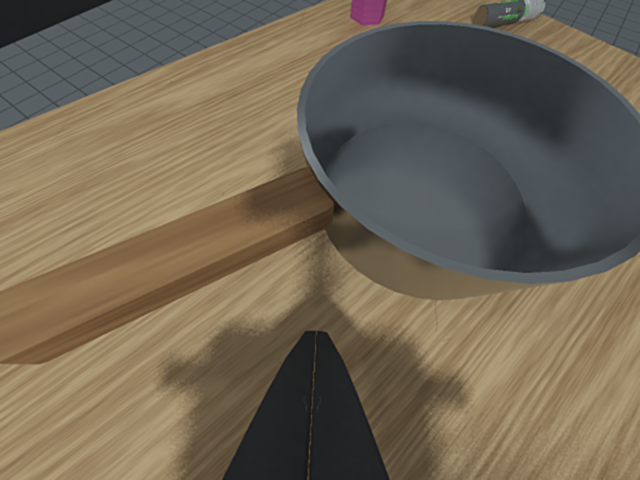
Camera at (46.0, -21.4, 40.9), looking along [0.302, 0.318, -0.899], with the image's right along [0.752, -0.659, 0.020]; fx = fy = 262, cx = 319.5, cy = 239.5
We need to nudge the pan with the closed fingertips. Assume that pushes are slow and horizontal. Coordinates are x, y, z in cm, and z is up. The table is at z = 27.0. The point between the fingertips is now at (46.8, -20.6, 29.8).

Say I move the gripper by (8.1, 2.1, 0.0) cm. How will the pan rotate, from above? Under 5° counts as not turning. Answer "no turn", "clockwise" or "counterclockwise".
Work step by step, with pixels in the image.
The push goes from (315, 336) to (408, 195).
In the image, it goes mostly up.
The center of mass is at (425, 177). Projected to the push's height, it's at (429, 172).
The push's line passes through the center of mass.
Pushing up, through the center of mass, slides it with almost no turn.
Answer: no turn

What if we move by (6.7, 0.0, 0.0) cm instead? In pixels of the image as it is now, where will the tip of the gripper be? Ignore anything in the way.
(421, 238)

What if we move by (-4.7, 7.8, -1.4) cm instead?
(137, 278)

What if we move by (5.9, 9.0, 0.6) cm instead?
(291, 131)

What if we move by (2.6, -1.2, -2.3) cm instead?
(370, 324)

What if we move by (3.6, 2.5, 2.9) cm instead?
(345, 208)
